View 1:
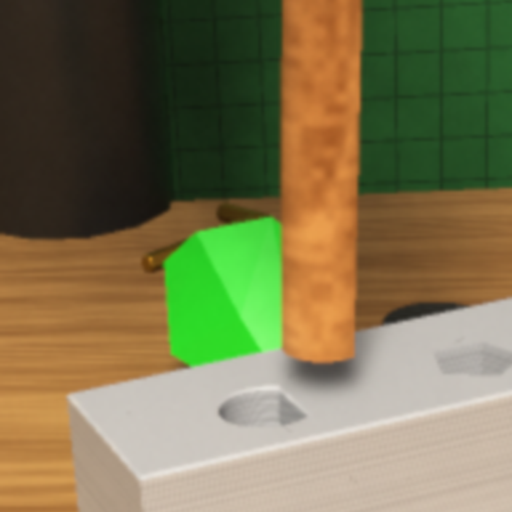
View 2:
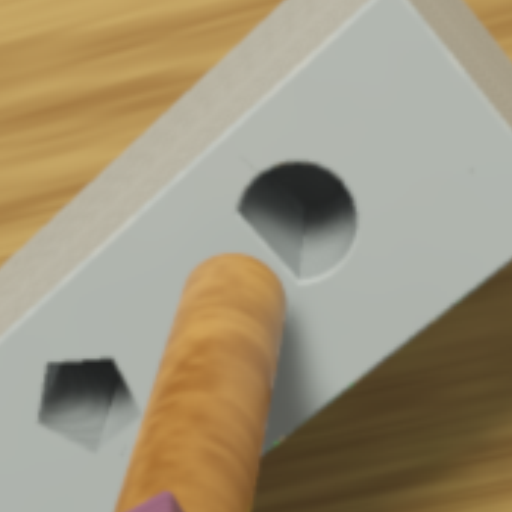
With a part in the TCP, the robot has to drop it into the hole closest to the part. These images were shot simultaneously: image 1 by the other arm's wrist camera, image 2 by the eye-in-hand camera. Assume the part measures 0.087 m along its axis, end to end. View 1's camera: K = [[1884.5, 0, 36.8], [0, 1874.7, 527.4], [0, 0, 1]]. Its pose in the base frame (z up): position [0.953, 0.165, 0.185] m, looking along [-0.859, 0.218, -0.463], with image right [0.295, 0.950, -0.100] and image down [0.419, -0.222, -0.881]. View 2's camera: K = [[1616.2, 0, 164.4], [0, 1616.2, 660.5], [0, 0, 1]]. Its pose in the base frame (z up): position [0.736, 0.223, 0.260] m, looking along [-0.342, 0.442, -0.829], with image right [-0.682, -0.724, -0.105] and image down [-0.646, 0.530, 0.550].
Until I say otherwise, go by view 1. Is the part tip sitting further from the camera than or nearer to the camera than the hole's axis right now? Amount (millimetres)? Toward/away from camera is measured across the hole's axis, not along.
4.9 mm further

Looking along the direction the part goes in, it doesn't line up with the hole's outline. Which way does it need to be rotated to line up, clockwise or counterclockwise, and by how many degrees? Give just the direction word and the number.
counterclockwise 12

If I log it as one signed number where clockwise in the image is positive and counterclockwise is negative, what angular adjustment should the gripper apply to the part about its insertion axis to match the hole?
-12°

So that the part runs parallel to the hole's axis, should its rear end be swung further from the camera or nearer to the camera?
Nearer

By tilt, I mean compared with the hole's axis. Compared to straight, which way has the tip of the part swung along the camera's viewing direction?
Toward the camera

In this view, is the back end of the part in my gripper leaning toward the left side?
No

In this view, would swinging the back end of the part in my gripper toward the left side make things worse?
No
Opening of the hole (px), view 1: (265, 406)
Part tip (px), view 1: (322, 346)
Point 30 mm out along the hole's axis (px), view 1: (257, 233)
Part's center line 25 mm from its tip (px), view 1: (324, 199)
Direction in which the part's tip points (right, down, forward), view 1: [0.05, 0.90, 0.44]
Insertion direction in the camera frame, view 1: [0.10, 0.88, 0.46]
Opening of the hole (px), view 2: (296, 223)
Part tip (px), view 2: (233, 303)
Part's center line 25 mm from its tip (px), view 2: (212, 392)
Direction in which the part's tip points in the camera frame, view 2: [0.13, -0.58, 0.80]
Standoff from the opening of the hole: 8.0 mm
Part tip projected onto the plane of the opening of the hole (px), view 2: (237, 281)
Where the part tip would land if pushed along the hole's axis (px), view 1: (324, 391)
